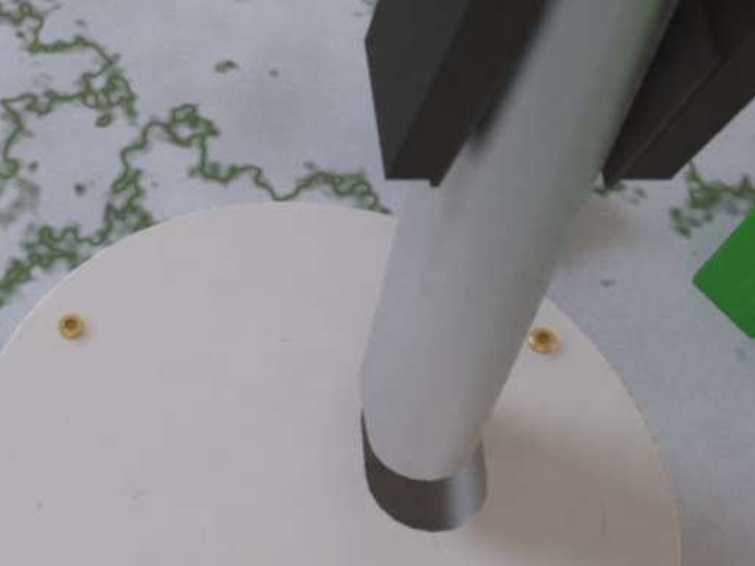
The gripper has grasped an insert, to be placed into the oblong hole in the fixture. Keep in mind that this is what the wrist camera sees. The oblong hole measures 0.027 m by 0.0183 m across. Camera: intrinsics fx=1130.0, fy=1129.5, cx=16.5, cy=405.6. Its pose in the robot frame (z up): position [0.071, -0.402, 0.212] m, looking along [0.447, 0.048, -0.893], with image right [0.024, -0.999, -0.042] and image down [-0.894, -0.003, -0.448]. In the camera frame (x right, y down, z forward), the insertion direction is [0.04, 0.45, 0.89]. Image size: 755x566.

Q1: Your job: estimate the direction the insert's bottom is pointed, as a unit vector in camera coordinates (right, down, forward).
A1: [0.11, 0.54, 0.83]

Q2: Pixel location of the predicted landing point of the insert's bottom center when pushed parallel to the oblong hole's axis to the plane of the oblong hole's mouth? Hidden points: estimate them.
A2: (397, 439)

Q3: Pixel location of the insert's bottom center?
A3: (415, 409)

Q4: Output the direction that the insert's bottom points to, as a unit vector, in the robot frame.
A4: [-0.11, -0.07, -0.99]

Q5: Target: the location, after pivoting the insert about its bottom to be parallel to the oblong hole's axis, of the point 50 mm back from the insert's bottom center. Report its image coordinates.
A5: (543, 203)

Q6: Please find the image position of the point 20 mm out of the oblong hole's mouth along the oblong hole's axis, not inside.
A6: (463, 390)

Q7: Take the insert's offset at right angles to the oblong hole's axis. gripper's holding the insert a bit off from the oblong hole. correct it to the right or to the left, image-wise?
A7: to the right

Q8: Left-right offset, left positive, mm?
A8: 4 mm

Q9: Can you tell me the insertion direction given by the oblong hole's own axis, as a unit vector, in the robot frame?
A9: [0.00, 0.00, -1.00]

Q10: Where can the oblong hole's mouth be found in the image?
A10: (423, 449)

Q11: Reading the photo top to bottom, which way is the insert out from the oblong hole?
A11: Toward the top

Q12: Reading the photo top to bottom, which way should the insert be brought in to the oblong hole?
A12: Toward the bottom

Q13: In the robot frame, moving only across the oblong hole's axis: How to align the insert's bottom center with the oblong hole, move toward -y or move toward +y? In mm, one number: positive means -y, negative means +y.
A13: 4

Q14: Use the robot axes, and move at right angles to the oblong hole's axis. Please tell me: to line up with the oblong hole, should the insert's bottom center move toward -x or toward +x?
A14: -x

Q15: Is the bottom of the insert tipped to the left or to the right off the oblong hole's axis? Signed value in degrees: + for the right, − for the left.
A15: 4.0

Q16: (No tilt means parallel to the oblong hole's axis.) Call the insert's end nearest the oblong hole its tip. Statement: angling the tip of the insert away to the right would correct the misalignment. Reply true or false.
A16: false

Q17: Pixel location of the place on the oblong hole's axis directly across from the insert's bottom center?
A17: (442, 420)

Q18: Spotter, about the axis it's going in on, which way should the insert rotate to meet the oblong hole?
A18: Clockwise

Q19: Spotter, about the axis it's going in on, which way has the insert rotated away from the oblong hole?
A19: Counterclockwise

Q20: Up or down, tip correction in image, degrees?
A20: Up 6.2°

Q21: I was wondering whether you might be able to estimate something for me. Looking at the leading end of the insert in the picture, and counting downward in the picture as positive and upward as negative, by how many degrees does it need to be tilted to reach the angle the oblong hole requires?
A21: -6.2°

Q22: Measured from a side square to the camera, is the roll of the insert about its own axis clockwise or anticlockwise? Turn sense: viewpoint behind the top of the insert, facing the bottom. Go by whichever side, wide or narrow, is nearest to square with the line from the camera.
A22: anticlockwise
